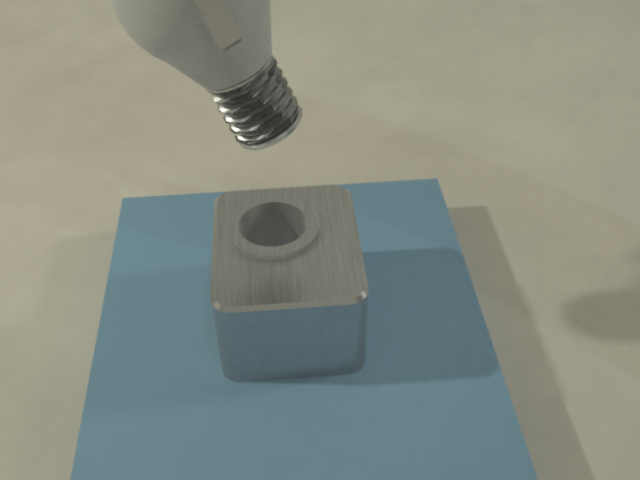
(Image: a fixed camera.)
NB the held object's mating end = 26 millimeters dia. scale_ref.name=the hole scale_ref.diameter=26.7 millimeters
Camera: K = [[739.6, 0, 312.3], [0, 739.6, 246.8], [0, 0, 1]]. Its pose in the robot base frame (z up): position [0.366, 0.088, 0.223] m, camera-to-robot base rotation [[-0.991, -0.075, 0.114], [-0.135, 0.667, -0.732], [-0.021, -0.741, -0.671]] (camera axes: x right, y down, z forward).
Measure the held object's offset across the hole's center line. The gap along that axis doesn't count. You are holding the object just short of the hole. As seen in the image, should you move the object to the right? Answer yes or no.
No

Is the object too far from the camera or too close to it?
Too far from the camera, by 3 mm.

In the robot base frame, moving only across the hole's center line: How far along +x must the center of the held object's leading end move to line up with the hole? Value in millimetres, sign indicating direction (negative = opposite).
1

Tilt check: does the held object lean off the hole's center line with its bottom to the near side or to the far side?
near side

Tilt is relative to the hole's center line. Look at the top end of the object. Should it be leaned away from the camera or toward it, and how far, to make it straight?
Toward the camera, 3.9 degrees

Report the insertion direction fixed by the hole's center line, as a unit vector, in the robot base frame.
[0.00, 0.00, -1.00]

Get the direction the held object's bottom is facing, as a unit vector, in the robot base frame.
[-0.39, -0.02, -0.92]

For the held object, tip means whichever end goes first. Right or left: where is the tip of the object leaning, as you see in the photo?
right

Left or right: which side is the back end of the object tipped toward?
Left

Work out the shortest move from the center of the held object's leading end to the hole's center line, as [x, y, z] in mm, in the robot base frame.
[1.1, 3.6, 0.0]

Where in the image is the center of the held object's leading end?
(271, 128)

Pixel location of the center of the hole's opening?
(272, 223)

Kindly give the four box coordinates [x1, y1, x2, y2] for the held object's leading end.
[241, 108, 301, 149]

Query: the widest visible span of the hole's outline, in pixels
68 px

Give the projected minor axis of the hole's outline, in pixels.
44 px

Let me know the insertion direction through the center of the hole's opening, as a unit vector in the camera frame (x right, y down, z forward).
[0.02, 0.74, 0.67]

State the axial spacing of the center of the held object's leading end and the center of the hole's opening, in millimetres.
41 mm

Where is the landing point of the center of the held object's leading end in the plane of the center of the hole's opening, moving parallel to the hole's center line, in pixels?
(277, 217)

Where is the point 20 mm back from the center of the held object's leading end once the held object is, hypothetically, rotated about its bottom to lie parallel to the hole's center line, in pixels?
(267, 78)
